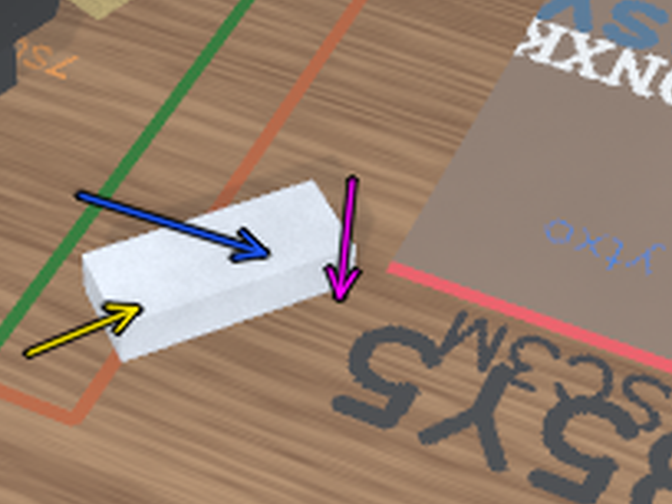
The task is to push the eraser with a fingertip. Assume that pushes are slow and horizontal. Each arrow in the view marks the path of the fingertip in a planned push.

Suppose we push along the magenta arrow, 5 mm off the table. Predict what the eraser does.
It slides, and turns clockwise by about 40° (seen from above).
